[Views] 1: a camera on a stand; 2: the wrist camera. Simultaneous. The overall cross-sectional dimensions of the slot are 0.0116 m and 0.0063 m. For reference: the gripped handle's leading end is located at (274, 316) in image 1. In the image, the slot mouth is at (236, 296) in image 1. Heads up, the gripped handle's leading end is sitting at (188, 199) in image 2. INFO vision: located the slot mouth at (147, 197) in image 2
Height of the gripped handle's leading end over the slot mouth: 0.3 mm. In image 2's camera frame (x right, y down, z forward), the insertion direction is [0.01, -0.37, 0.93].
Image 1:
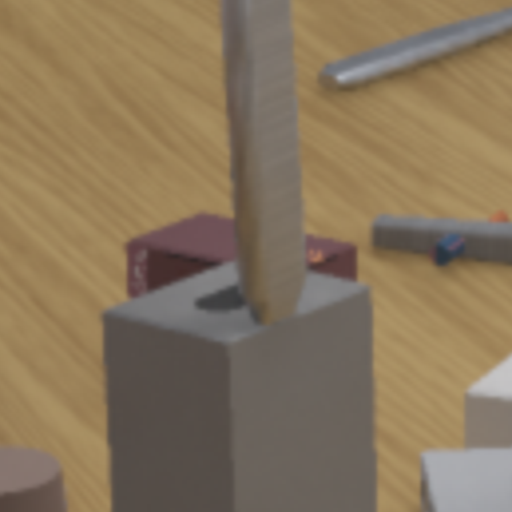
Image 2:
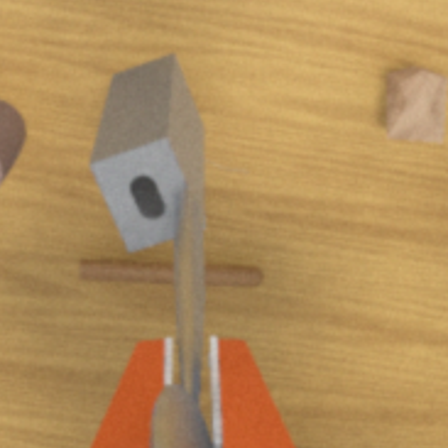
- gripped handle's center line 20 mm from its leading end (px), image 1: (264, 146)
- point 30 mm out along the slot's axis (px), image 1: (227, 41)
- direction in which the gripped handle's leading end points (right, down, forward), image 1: [0.10, 0.93, 0.35]
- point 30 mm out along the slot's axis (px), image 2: (140, 262)
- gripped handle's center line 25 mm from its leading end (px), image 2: (189, 255)
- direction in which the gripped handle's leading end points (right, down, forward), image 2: [0.00, -0.41, 0.91]
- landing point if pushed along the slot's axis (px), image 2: (188, 198)
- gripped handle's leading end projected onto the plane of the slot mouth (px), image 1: (275, 318)
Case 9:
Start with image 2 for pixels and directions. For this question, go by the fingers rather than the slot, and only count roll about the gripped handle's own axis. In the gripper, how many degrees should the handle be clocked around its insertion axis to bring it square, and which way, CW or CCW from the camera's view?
21.4° CW
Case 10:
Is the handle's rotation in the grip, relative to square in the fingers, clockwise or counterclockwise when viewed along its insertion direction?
Counterclockwise
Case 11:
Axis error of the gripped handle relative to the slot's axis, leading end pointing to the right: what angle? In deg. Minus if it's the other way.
-1.0
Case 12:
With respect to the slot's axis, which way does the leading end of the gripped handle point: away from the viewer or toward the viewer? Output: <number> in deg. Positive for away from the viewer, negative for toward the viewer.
-2.0
